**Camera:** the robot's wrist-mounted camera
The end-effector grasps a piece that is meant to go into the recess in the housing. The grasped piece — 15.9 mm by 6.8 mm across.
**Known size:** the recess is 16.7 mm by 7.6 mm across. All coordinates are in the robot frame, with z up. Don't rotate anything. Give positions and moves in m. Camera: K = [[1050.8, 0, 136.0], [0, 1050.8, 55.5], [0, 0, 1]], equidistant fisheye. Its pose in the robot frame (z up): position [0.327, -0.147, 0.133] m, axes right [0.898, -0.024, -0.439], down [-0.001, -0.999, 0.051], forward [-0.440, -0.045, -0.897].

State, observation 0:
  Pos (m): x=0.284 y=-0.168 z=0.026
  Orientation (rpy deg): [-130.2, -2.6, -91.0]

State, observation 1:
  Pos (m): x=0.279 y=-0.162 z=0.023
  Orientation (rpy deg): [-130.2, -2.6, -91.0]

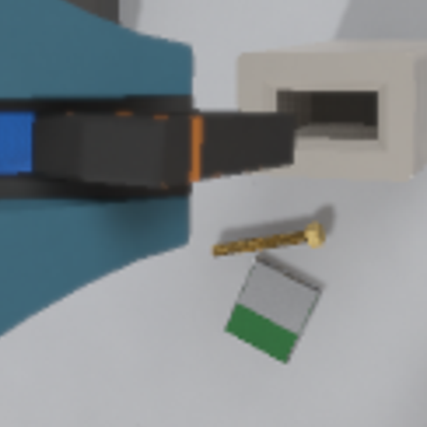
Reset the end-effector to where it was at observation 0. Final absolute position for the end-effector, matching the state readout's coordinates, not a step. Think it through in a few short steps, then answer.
Now at x=0.279 y=-0.162 z=0.023
Move by x=0.005 y=-0.006 z=0.003
x: 0.279 + 0.005 = 0.284
y: -0.162 - 0.006 = -0.168
z: 0.023 + 0.003 = 0.026
Answer: x=0.284 y=-0.168 z=0.026
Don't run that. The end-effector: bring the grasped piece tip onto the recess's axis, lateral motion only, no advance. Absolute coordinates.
x=0.284 y=-0.162 z=0.023
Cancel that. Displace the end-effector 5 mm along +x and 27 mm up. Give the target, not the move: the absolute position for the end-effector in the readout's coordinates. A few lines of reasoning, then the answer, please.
Now at x=0.279 y=-0.162 z=0.023
Move by x=0.005 y=0.000 z=0.027
x: 0.279 + 0.005 = 0.284
y: -0.162 + 0.000 = -0.162
z: 0.023 + 0.027 = 0.050
Answer: x=0.284 y=-0.162 z=0.050
